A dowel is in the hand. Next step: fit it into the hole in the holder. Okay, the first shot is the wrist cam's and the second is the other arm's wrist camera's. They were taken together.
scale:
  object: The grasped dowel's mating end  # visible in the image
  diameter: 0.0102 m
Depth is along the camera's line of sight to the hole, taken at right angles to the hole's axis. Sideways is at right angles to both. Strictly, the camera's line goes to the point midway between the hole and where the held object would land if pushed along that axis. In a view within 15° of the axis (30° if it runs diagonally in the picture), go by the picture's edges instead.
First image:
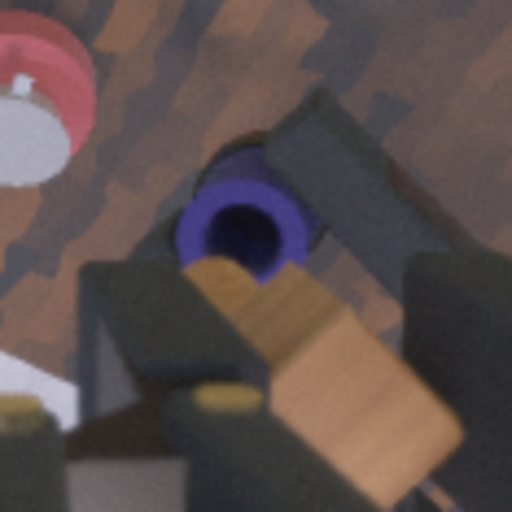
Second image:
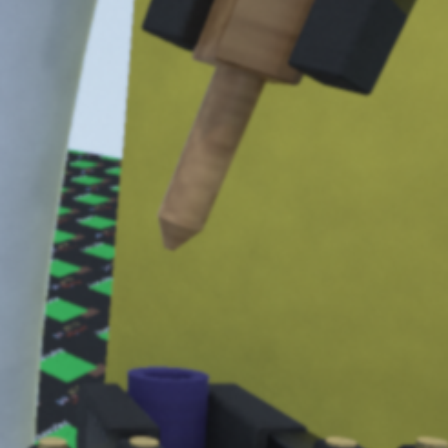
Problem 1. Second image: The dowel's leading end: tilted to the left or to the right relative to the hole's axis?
left
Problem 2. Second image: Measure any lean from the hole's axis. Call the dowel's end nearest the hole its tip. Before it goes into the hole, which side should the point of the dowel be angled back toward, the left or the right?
It should be angled back toward the right.
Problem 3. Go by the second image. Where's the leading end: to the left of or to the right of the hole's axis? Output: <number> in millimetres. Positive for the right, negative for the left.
-1.1
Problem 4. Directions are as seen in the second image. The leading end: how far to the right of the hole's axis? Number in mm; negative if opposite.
-1.1
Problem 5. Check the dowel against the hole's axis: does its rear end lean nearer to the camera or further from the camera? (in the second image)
nearer
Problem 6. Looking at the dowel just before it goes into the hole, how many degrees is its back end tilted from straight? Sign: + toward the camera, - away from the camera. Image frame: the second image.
+9°
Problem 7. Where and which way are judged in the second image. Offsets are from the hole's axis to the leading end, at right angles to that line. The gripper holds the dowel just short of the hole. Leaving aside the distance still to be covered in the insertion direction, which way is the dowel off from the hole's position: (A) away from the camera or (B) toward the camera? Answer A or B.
A
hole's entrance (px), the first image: [241, 241]
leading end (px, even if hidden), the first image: [200, 286]
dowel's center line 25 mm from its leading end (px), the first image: [252, 342]
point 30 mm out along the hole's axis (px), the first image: [210, 299]
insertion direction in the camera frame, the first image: [0.34, -0.19, 0.92]
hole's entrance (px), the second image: [167, 373]
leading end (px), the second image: [169, 248]
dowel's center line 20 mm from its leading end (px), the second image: [206, 157]
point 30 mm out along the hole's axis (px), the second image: [174, 236]
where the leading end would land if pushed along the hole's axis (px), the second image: [162, 372]
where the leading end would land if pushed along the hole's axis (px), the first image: [229, 236]
